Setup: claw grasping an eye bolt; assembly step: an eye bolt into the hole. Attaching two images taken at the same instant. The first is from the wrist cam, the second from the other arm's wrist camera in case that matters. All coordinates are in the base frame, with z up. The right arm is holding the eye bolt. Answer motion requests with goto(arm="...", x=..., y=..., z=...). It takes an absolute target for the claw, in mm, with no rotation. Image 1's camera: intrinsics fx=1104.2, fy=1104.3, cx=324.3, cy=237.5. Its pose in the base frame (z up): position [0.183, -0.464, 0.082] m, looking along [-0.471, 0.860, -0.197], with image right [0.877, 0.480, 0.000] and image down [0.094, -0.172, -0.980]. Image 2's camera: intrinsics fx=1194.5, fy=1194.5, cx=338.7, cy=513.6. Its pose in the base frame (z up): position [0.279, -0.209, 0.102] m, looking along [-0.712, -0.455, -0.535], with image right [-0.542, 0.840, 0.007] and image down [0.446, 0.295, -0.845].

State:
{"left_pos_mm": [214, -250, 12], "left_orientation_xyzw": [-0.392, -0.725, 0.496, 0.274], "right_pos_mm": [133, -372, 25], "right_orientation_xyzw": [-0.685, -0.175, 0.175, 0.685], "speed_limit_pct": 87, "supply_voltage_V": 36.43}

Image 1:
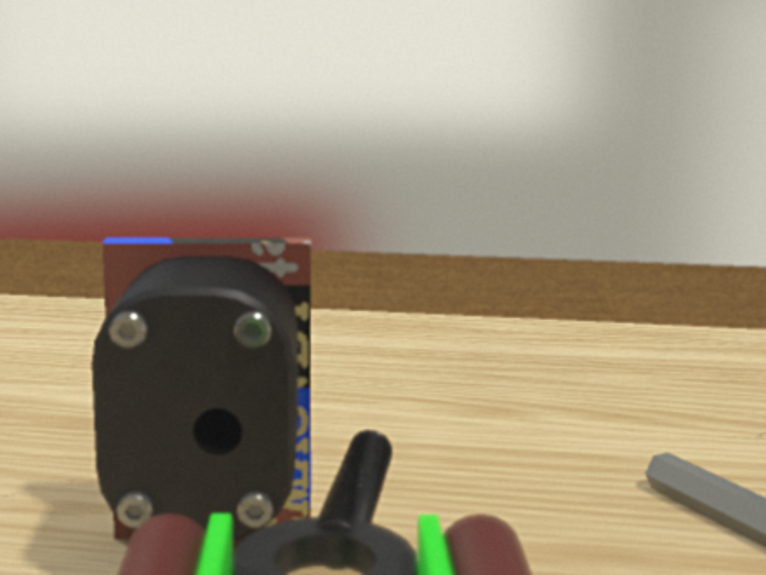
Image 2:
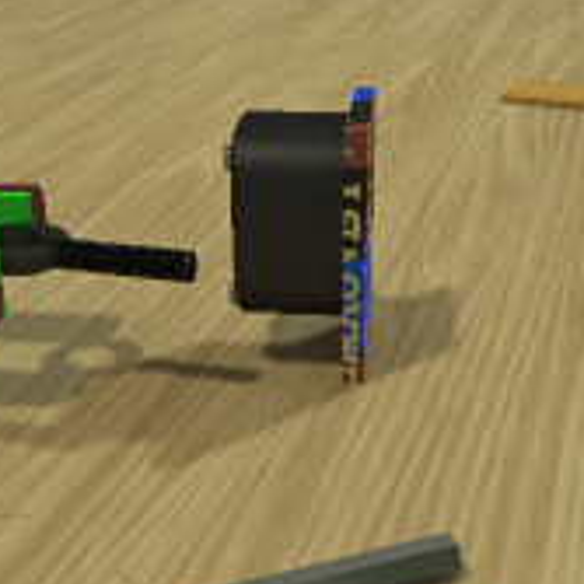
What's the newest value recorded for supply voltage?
36.43 V
